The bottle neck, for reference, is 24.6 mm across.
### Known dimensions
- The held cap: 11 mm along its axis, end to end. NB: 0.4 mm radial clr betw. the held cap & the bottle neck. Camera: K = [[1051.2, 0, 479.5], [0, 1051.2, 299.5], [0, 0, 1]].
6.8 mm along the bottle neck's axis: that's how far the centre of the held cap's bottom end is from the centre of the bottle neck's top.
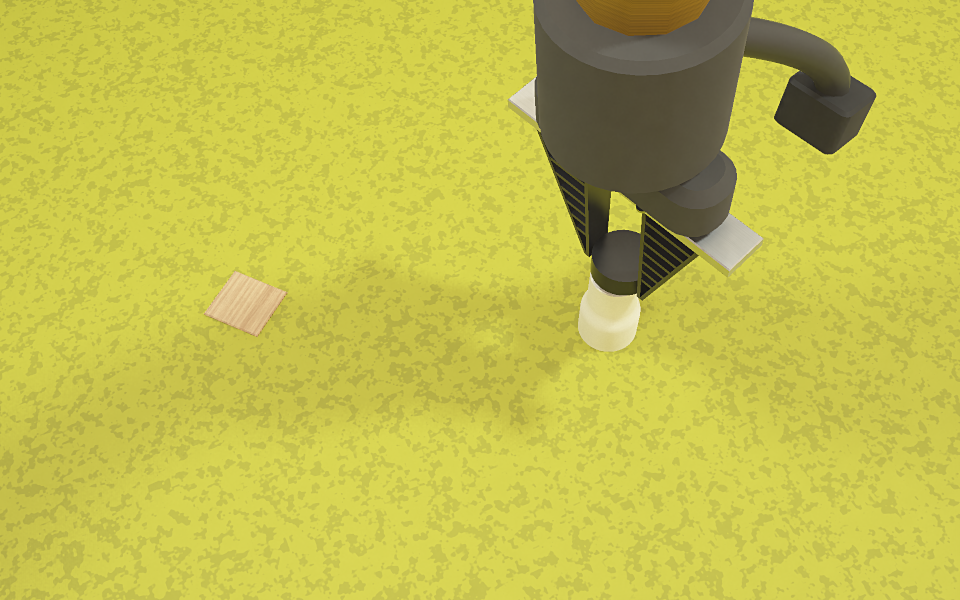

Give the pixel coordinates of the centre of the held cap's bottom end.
(622, 269)
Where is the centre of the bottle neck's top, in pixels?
(616, 274)
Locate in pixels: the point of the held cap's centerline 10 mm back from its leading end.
(624, 256)
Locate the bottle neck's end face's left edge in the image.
(591, 270)
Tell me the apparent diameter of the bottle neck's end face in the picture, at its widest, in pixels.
50 px
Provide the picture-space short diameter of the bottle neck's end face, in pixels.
41 px
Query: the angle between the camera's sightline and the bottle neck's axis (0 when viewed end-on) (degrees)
35°
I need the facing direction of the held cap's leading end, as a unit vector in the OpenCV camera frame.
[0.03, 0.56, 0.83]
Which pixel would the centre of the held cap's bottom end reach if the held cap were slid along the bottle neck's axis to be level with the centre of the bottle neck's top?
(620, 277)
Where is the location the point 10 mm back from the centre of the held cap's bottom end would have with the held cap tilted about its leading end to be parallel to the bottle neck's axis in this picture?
(624, 257)
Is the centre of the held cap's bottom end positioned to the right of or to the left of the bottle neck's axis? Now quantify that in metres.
Right, 0.002 m
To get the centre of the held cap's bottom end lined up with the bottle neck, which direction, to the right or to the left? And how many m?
Left, 0.002 m
